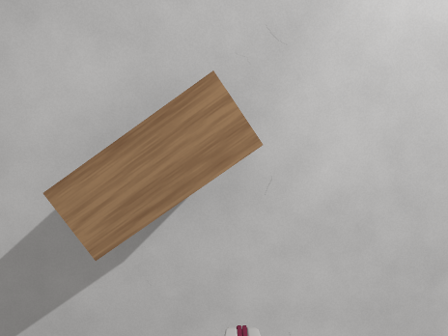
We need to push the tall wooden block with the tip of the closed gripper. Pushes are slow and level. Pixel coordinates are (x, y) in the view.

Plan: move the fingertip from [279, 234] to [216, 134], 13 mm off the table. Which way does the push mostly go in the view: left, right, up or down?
up

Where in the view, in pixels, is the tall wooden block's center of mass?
[163, 161]

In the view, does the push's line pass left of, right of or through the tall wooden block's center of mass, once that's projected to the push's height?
Right of it

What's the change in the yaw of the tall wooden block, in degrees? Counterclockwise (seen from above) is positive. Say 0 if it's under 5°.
19
